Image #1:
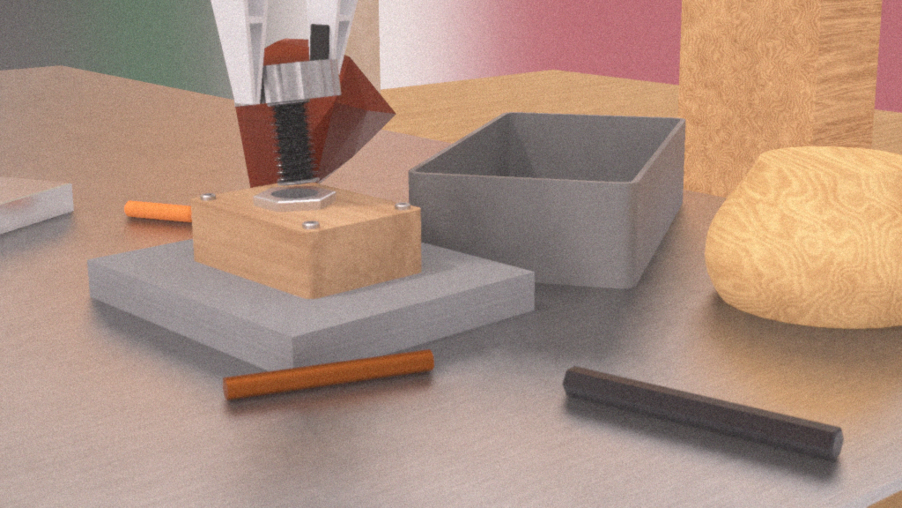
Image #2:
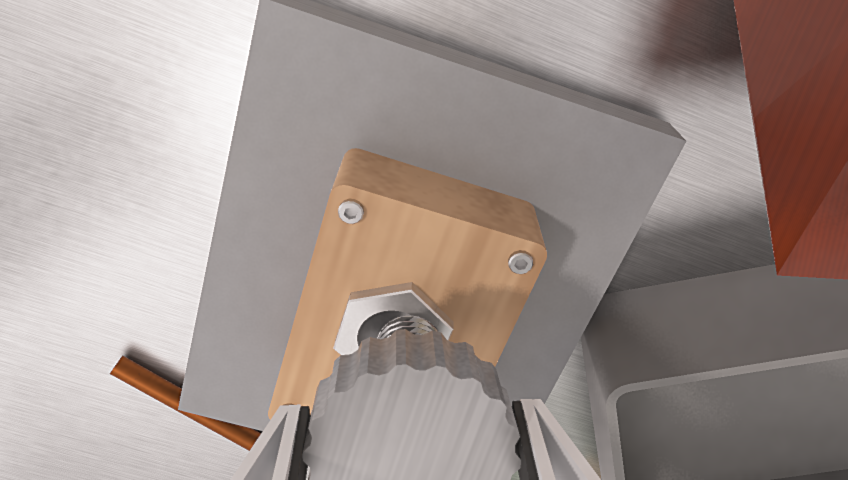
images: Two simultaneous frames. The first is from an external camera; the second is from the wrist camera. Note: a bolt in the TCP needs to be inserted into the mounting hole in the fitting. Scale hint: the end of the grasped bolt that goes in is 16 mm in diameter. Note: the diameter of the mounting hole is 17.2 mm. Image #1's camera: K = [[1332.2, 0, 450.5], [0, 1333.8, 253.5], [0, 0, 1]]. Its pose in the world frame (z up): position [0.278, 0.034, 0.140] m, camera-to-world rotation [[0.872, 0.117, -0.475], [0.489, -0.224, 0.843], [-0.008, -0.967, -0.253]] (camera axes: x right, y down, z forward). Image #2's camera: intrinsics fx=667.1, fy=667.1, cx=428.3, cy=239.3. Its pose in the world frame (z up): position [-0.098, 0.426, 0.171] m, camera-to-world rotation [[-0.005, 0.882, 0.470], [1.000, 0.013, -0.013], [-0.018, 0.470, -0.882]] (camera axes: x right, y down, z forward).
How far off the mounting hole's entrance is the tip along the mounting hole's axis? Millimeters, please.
2.9 mm

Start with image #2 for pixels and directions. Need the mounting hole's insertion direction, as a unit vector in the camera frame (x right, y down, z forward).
[0.02, -0.47, 0.88]

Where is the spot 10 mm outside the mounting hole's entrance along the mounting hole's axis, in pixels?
(389, 366)

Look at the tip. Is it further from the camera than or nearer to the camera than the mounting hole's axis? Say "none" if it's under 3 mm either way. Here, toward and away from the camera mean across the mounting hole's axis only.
none

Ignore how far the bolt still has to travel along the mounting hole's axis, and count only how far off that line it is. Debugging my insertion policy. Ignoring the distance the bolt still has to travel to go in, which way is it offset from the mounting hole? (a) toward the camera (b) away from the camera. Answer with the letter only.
a

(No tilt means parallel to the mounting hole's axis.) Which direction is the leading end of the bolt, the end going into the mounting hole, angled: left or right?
left

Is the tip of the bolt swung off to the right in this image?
No.

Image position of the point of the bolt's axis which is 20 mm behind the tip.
(410, 390)

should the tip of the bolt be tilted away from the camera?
no

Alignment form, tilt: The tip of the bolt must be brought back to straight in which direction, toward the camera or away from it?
The tip must be brought back 9° toward the camera.

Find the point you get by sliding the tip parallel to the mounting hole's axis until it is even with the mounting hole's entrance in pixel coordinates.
(409, 336)

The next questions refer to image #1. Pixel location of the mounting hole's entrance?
(294, 193)

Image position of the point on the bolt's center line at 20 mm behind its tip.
(291, 127)

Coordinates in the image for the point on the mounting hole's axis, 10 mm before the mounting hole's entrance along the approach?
(293, 165)

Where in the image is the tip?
(298, 183)

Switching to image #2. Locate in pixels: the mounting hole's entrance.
(392, 340)

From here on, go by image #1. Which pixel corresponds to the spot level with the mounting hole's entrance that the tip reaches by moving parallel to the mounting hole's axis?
(298, 190)

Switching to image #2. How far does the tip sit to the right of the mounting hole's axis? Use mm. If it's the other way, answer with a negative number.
3.9

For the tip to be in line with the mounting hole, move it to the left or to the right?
Left

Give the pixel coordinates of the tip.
(408, 344)
